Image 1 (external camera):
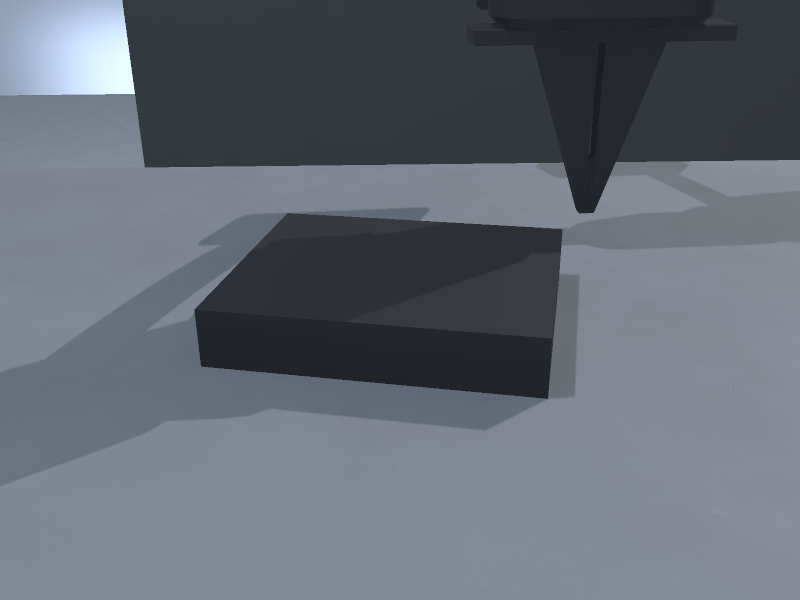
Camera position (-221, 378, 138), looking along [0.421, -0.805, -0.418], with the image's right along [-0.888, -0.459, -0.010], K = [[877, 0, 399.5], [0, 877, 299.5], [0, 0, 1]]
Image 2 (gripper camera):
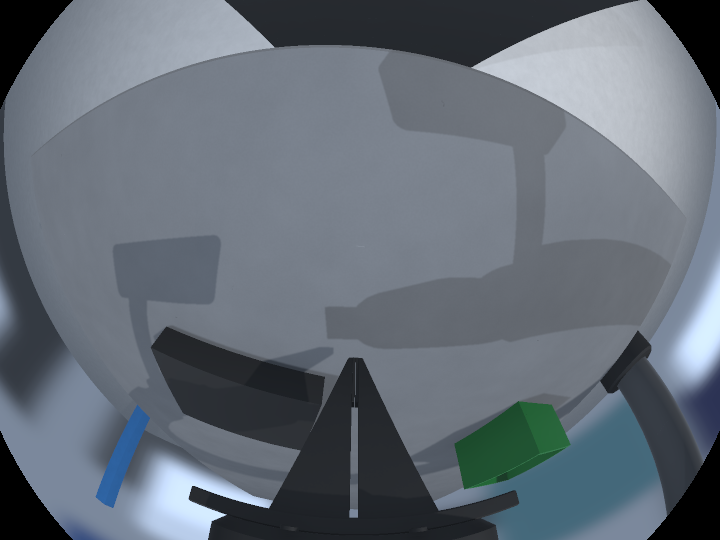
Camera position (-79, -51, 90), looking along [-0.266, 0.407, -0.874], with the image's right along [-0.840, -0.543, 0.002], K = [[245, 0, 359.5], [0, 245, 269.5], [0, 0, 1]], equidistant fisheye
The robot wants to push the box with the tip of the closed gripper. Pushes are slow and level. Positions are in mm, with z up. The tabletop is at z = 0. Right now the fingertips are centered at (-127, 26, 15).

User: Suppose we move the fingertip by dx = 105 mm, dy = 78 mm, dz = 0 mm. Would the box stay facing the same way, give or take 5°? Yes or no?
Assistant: No

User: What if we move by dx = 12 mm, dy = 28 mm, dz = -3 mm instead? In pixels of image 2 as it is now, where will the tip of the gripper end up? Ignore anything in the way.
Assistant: (308, 375)
